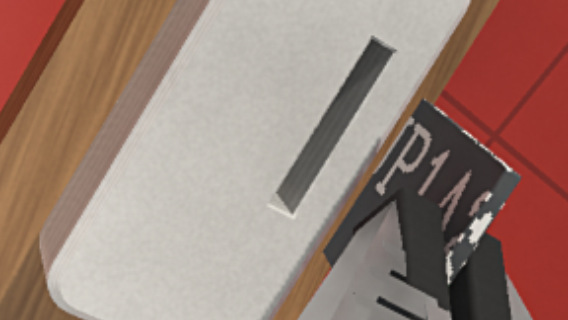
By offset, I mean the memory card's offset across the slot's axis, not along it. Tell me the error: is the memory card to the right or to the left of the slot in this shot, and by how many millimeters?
To the right, 4.5 millimeters
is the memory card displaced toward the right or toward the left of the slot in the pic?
toward the right
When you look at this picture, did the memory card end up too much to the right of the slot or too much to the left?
right
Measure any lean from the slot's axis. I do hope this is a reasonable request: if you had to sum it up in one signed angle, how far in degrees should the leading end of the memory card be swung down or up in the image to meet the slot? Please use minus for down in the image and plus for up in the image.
+3.8°
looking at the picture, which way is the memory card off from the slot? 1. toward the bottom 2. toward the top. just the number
1
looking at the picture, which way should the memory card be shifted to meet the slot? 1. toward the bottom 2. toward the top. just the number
2
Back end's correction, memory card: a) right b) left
a
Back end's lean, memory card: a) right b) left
b
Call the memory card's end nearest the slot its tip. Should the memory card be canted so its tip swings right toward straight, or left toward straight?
Left
